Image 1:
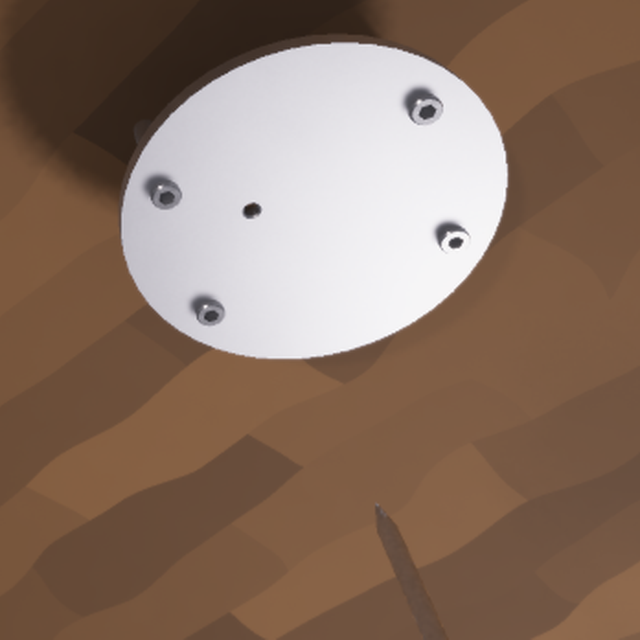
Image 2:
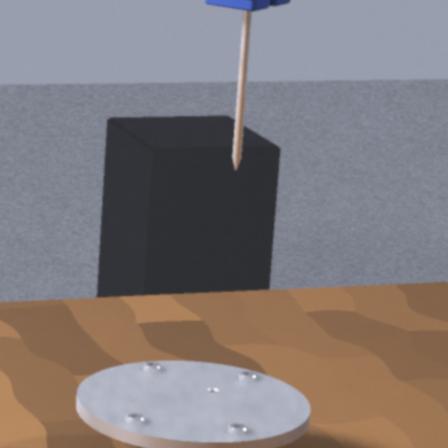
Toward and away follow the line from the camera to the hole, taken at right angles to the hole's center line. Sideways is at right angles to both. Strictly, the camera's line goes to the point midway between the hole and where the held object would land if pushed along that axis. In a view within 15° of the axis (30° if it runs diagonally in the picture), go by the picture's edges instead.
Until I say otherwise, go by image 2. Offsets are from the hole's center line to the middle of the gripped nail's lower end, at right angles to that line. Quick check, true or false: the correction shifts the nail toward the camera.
True
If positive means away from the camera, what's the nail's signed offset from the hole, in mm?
+0.9 mm
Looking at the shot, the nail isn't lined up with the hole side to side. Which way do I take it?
Left
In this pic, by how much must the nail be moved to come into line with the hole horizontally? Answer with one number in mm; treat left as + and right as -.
+2.1 mm
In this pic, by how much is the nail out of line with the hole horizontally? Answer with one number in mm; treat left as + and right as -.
-2.1 mm
